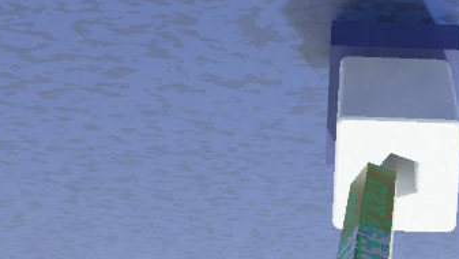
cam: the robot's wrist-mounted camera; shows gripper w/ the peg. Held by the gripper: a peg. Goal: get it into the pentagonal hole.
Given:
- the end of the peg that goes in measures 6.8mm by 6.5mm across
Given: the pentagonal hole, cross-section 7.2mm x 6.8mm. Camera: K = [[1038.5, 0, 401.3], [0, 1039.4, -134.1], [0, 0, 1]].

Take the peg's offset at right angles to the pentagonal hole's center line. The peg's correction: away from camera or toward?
Away from the camera.

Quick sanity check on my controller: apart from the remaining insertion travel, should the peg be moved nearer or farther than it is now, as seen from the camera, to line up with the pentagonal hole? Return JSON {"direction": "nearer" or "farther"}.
{"direction": "farther"}

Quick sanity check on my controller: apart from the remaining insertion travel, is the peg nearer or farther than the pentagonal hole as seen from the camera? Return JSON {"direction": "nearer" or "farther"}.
{"direction": "nearer"}

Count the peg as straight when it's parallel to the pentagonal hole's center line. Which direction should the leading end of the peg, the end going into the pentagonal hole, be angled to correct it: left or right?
left

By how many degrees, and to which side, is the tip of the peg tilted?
4.0° to the right

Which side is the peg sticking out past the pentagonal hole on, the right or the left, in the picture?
left

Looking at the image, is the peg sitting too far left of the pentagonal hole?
Yes

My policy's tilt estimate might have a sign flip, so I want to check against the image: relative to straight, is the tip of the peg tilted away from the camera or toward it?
The tip is tilted away from the camera.

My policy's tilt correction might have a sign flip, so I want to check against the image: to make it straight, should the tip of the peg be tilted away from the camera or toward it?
The tip should be tilted toward the camera.
